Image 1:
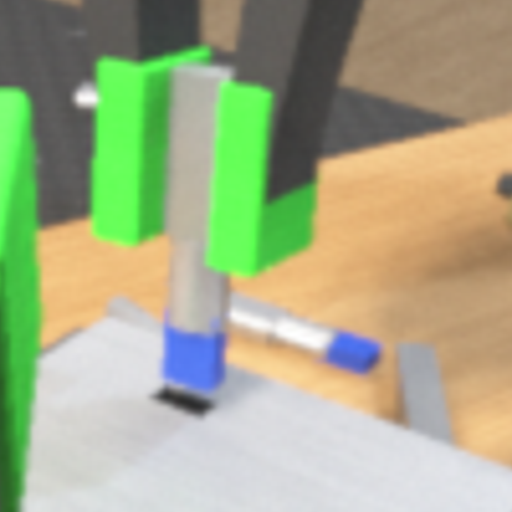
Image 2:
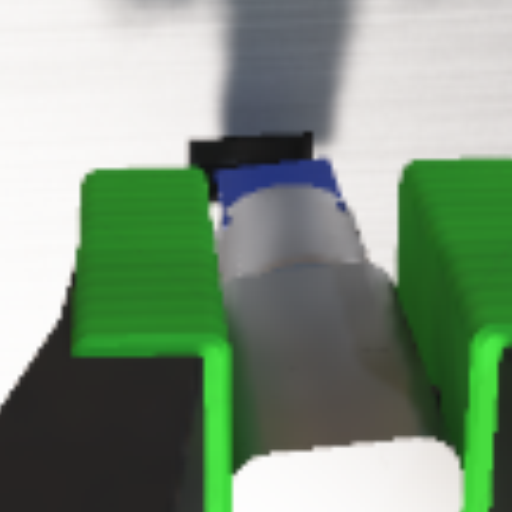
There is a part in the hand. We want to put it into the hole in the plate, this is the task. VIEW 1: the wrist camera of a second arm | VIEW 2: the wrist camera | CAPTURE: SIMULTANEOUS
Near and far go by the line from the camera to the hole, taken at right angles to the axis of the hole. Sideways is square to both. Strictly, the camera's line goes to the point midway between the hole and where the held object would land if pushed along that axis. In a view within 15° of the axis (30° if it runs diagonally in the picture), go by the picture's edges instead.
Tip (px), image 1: (192, 381)
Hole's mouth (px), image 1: (183, 400)
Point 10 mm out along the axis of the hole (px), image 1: (188, 352)
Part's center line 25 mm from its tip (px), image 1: (201, 247)
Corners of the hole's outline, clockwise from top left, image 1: (152, 397), (168, 385), (215, 404), (199, 416)
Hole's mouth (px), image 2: (250, 169)
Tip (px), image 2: (274, 190)
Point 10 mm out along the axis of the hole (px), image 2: (267, 216)
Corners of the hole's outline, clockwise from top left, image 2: (194, 144), (307, 138), (305, 193), (194, 199)
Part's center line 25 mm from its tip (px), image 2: (300, 300)
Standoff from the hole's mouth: 5 mm
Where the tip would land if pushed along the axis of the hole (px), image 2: (266, 169)
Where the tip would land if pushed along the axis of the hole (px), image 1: (190, 403)
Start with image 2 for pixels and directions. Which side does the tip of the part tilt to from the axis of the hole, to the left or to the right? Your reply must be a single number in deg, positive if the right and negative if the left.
3
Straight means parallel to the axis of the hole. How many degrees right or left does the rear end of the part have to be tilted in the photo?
3° right.
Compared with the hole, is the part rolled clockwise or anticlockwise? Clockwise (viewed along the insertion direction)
Anticlockwise
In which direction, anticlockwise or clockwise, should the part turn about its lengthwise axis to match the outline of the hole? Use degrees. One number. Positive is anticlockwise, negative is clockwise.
-5
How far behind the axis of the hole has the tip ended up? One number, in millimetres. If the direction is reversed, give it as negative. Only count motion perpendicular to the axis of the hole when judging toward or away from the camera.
1
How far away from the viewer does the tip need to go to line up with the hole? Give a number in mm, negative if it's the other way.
-1
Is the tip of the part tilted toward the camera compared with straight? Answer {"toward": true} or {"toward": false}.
{"toward": false}
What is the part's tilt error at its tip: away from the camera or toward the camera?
The tip is off by 6° away from the camera.
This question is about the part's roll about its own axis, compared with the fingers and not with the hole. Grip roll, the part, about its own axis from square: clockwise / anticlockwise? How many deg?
Anticlockwise, 5°
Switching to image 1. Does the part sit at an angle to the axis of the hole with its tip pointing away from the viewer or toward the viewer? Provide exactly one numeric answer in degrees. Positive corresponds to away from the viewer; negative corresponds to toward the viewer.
-7
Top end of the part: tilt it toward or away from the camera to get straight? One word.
toward
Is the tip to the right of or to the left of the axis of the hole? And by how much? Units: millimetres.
Right, 1 mm
